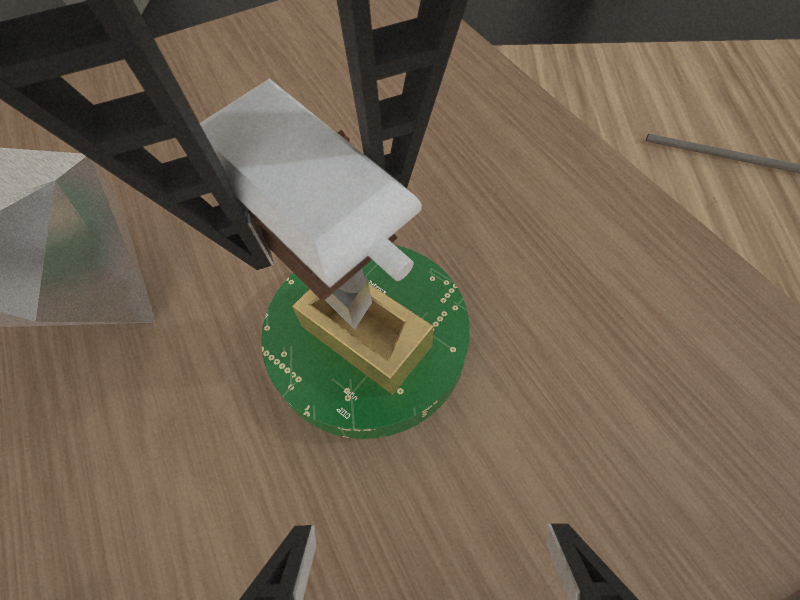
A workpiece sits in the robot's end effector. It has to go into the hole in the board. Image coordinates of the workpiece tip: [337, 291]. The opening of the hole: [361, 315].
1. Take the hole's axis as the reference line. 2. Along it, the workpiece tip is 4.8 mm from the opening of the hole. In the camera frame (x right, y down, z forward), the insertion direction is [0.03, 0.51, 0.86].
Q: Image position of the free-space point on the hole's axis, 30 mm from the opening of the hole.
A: [348, 259]

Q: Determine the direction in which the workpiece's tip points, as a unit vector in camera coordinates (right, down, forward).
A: [0.02, 0.41, 0.91]

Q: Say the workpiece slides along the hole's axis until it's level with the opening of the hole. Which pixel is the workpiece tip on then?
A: [339, 299]

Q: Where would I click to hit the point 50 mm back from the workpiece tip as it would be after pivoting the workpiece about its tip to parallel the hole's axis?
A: [302, 171]

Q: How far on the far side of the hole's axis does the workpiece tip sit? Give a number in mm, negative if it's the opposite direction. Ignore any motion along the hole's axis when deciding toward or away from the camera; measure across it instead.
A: +7.6

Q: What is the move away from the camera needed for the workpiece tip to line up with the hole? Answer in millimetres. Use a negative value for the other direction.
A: -7.6

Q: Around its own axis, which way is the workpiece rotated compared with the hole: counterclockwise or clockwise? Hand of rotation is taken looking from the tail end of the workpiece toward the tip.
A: clockwise

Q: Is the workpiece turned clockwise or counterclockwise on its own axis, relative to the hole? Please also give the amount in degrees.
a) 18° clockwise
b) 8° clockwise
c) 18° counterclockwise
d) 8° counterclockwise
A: b

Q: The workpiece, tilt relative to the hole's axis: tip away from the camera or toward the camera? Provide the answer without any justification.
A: away
